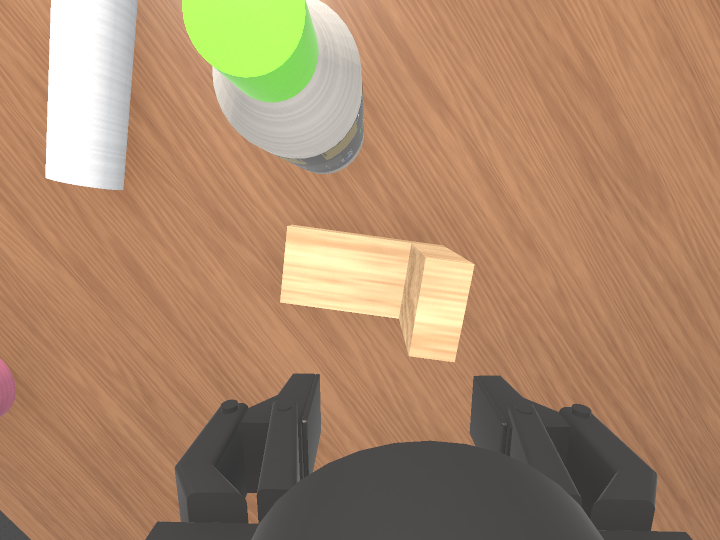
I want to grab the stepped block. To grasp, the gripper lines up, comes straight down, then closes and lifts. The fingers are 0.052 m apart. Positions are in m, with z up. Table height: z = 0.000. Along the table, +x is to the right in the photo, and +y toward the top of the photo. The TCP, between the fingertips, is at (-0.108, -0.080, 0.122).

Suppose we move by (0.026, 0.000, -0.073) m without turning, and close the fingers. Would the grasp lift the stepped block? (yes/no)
yes
